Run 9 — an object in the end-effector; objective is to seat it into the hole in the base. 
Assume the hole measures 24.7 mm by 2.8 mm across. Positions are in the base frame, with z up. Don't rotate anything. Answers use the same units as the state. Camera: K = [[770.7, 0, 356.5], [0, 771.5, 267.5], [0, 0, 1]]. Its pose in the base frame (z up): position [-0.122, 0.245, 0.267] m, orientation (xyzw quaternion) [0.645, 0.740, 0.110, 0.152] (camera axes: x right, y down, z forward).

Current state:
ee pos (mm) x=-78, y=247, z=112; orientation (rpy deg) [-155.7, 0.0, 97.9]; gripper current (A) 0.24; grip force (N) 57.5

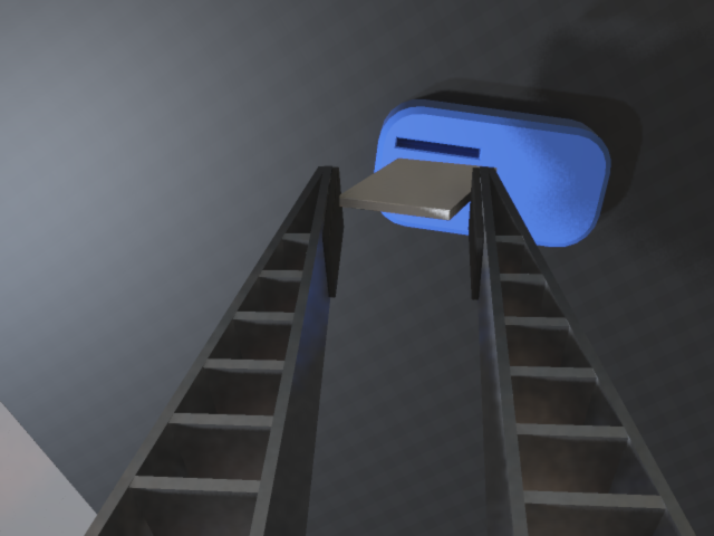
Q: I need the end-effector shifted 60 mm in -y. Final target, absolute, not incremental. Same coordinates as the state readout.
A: x=-78, y=187, z=112
